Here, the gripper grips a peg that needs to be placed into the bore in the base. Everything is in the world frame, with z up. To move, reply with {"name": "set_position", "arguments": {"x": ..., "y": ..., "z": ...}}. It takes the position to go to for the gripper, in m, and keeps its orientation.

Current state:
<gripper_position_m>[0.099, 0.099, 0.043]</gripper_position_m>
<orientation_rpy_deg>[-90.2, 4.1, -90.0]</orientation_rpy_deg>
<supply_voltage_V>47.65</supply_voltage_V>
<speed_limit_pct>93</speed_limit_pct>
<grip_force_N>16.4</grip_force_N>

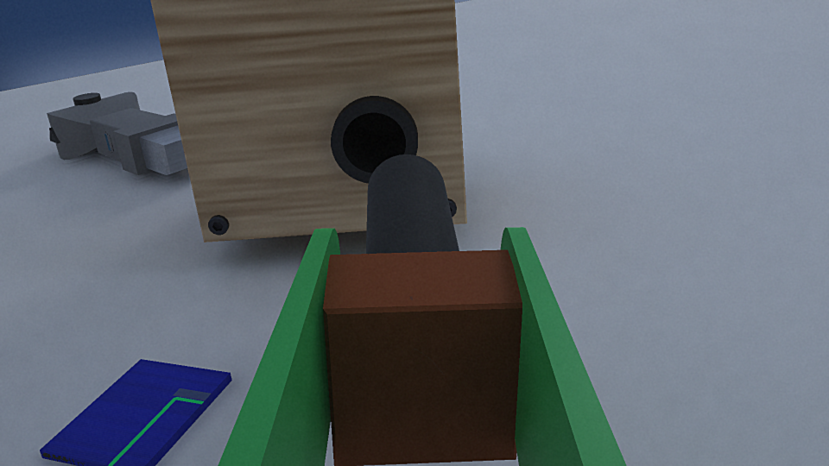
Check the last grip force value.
16.4 N
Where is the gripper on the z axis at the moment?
0.043
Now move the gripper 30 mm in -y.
{"name": "set_position", "arguments": {"x": 0.099, "y": 0.069, "z": 0.043}}
